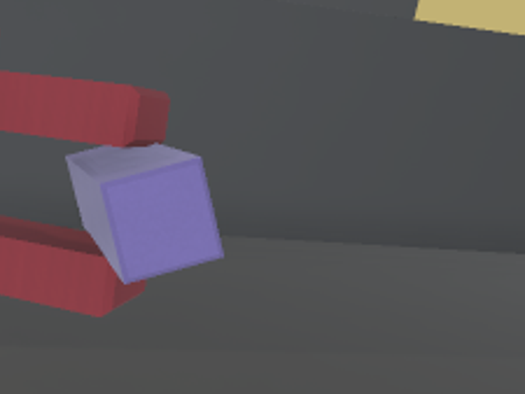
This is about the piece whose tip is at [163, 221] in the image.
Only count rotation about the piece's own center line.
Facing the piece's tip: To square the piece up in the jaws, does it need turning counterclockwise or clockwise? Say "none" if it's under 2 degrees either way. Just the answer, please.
Clockwise
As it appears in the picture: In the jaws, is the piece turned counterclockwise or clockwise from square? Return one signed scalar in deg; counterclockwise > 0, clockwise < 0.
21
